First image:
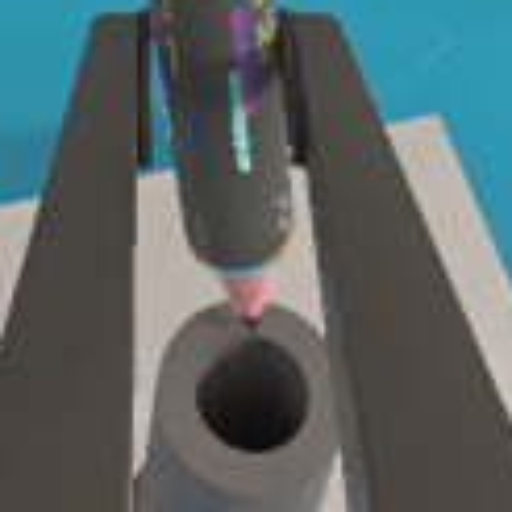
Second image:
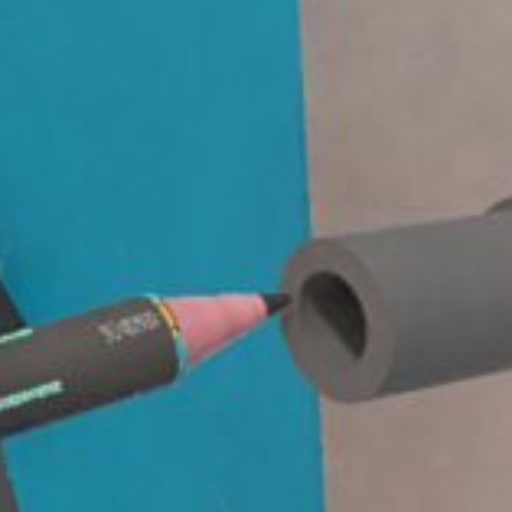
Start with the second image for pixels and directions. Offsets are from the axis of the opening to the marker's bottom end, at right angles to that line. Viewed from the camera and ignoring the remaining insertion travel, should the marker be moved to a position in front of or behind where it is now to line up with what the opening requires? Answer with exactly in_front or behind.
in_front
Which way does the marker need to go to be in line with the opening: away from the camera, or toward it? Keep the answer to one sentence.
It needs to go toward the camera.
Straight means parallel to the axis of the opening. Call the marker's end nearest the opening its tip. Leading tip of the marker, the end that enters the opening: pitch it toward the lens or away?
Away
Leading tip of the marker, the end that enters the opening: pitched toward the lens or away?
Toward the lens
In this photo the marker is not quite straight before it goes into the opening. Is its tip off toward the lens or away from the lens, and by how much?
Toward the lens, 8°
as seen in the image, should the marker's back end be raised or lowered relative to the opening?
it should be raised.
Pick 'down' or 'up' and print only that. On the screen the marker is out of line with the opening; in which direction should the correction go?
down
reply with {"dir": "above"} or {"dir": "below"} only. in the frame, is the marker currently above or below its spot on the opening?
{"dir": "above"}
